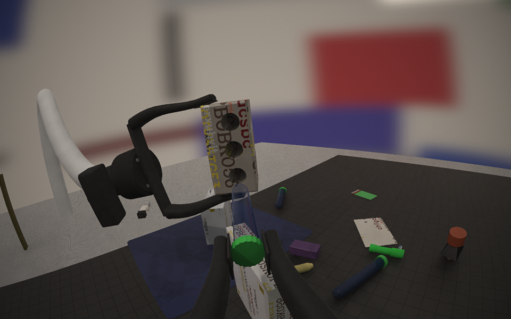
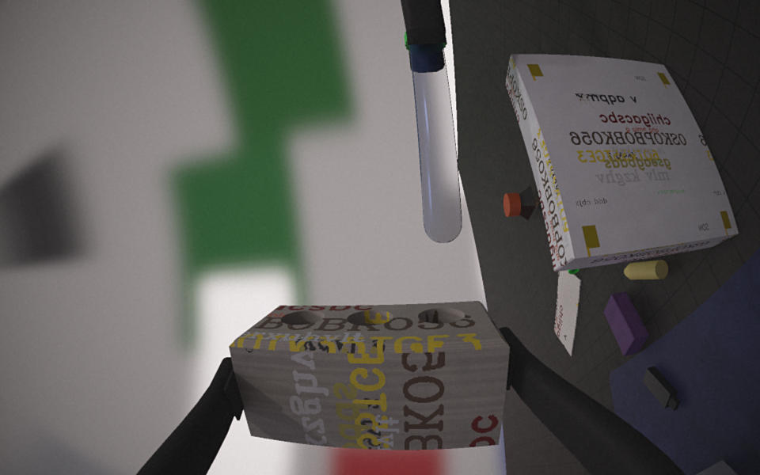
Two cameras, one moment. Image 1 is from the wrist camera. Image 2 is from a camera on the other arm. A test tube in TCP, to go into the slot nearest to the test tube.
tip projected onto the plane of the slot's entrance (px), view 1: [242, 177]
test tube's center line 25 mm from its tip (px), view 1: [241, 201]
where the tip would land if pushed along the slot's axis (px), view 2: [445, 311]

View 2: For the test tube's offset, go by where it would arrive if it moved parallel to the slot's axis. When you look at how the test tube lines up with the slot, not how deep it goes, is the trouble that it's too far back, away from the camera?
Yes

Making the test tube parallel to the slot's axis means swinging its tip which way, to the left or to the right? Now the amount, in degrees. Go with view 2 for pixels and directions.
left, 1°
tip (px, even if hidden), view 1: [239, 188]

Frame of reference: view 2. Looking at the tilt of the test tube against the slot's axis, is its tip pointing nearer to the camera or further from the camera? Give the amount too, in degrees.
nearer, 8°
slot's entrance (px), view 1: [237, 176]
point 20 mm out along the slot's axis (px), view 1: [235, 184]
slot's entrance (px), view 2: [441, 315]
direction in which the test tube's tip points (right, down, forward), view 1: [-0.10, -0.27, 0.96]
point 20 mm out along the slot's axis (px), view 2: [440, 263]
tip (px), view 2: [443, 242]
